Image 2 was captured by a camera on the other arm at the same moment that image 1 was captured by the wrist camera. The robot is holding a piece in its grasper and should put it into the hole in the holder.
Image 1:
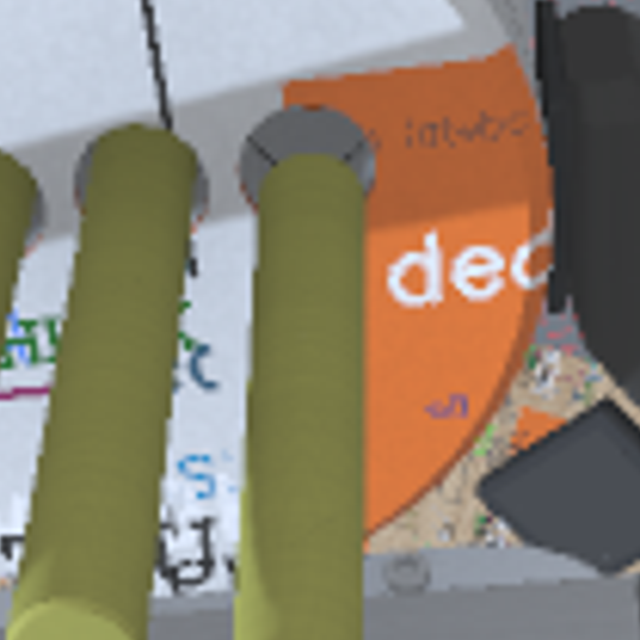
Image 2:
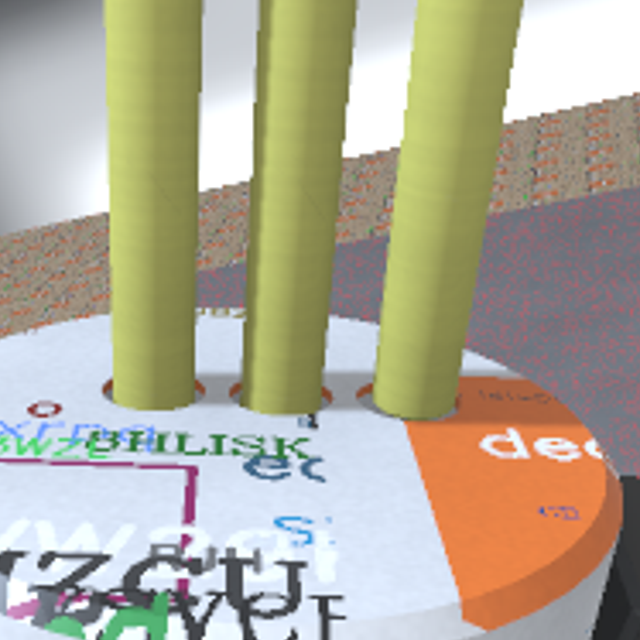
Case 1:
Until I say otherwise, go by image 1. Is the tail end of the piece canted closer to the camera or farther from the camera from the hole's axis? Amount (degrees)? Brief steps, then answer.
If it were straight, the piece would be seen about 28° from end-on
It's seen about 34° from end-on
Its tail end leans 34 - 28 = 6° farther from the camera, so its leading end points closer to the camera
Answer: Farther, 6 deg
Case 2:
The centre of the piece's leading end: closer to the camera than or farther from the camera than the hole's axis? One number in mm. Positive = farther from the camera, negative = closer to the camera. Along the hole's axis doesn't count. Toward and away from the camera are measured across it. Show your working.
Image 1: leading end at (311, 197), hole at (307, 170)
Image 2: leading end at (412, 402), hole at (407, 399)
Let g be the gap along the axis, d the offset away from image 1's camera, and s the offset to the right in image 1
s ≈ 0.3 mm
In image 1 it looks 1.6 mm out along the axis: 0.47 g + 0.89 d = 1.6
In image 2 it looks -0.2 mm out along the axis: 0.92 g - 0.38 d + 0.02 s = -0.2
Solving: g = 0.4 mm, d = 1.6 mm
Answer: 1.6
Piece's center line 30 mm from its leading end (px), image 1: (302, 513)
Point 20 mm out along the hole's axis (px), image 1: (302, 340)
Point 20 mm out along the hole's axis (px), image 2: (440, 160)
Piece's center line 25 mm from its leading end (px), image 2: (456, 93)
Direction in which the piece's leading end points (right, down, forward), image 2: [-0.02, 0.80, 0.60]
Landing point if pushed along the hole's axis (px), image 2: (411, 407)
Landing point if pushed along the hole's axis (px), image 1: (311, 193)
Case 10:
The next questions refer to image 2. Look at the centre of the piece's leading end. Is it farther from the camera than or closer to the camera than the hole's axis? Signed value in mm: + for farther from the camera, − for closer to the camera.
-1.6
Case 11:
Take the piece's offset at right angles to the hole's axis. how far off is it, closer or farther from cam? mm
closer, 1.6 mm
